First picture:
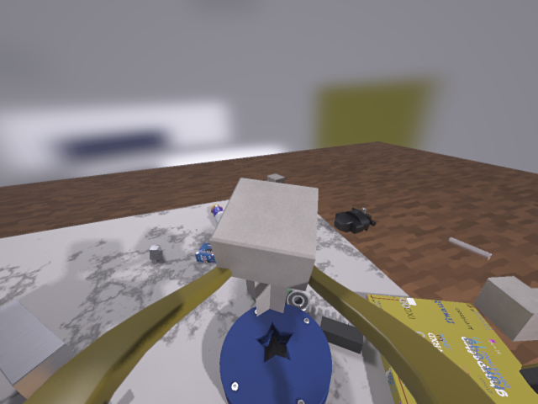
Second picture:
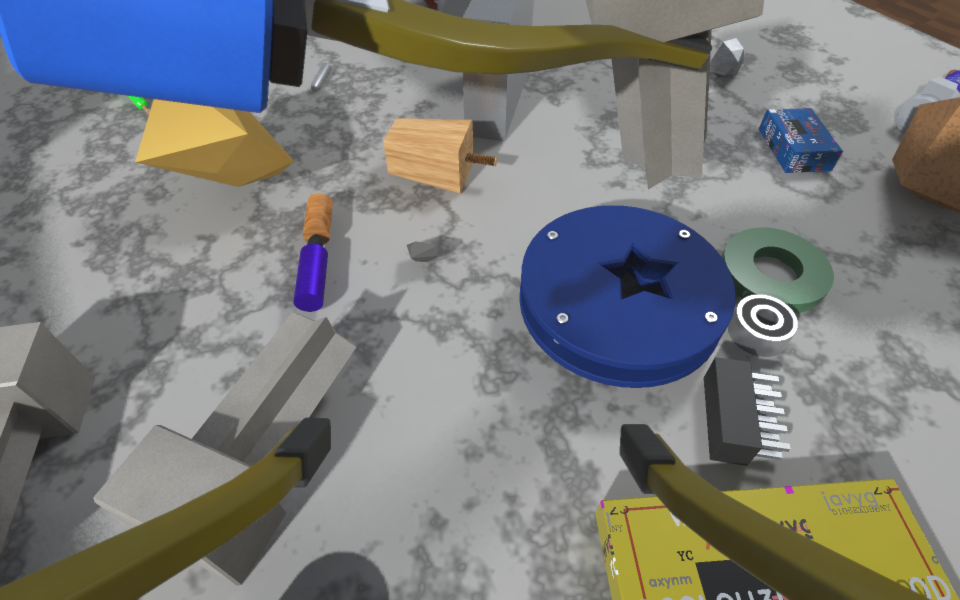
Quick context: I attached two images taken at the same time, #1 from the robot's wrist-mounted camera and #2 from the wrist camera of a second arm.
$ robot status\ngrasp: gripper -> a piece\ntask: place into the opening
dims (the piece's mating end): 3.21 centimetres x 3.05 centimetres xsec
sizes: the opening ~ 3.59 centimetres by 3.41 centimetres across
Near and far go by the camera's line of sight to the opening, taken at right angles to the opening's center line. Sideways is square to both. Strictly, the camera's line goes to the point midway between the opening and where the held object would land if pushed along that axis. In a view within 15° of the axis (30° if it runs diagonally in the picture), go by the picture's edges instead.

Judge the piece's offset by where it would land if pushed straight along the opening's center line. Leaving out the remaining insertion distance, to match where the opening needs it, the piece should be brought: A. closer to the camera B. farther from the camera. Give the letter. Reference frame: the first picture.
B

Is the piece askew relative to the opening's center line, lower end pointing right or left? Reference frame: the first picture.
left

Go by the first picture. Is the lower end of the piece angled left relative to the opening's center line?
yes

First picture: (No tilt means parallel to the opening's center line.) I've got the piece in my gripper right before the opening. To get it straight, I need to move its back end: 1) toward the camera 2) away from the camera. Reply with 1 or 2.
2

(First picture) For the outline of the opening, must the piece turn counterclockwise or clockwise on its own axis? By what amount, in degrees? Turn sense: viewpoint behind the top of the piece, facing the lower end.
clockwise, 1 deg

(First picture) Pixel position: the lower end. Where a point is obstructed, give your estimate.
(268, 296)

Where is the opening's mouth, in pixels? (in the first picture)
(274, 342)

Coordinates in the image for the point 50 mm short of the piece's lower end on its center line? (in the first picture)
(269, 264)

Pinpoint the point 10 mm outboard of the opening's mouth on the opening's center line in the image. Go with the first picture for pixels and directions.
(274, 335)

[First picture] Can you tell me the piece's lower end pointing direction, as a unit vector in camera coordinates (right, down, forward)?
[-0.02, 0.72, 0.69]

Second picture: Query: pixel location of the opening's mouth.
(640, 272)

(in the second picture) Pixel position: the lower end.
(667, 160)

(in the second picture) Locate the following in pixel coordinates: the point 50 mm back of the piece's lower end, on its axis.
(663, 51)

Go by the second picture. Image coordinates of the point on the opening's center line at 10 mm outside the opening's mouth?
(645, 258)

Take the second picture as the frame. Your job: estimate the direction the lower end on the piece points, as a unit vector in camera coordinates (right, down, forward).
[0.28, 0.50, 0.82]

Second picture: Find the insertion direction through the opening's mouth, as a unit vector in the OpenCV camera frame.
[0.00, 0.63, 0.78]

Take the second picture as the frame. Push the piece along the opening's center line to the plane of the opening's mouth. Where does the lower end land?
(634, 268)

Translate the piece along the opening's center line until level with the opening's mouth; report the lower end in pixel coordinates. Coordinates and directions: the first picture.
(271, 344)

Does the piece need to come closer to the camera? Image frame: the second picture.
Yes.

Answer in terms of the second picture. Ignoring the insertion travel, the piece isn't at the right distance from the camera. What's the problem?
It's too far from the camera.
